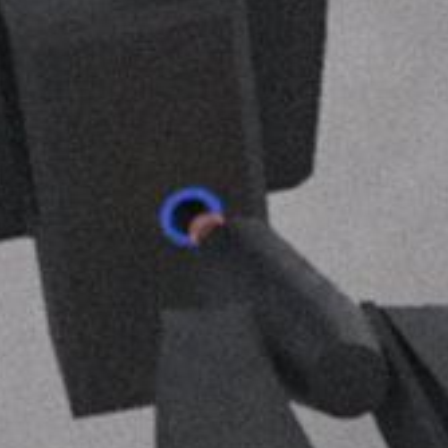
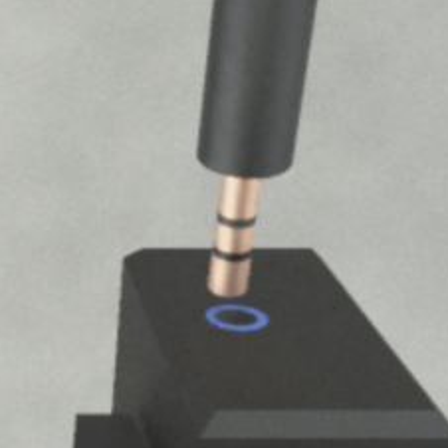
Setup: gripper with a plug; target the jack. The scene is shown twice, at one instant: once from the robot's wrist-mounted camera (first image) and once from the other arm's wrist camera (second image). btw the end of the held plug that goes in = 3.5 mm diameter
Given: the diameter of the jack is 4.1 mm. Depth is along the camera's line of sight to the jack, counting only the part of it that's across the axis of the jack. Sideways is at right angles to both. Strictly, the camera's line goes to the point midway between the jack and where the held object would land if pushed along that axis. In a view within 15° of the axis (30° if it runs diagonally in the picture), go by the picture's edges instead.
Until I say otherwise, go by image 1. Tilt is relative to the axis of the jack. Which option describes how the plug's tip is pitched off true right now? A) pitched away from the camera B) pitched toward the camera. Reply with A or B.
A

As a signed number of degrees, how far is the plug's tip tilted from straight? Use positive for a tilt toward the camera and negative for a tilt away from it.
-8.5°

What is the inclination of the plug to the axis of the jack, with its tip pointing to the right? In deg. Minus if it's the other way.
-4.2

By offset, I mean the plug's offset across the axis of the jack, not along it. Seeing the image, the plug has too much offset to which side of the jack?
The right

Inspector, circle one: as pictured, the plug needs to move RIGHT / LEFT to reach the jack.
Left

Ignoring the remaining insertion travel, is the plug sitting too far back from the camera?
Yes.

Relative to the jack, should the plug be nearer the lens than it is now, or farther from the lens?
Nearer
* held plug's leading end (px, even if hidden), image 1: [207, 230]
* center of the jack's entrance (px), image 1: [191, 216]
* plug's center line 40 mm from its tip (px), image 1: [318, 349]
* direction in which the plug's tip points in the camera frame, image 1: [0.01, -0.20, 0.98]
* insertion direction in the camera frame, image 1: [0.00, -0.36, 0.93]
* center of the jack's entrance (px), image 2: [236, 317]
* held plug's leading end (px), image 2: [226, 291]
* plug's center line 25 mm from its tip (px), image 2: [259, 39]
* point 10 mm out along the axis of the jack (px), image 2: [247, 217]
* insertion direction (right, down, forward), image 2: [0.00, 0.91, 0.41]
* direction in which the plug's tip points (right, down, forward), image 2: [0.02, 0.83, 0.55]
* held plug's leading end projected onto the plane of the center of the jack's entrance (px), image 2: [224, 314]
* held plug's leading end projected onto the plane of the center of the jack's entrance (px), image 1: [202, 221]

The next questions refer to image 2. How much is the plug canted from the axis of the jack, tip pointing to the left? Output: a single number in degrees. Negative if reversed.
1.1
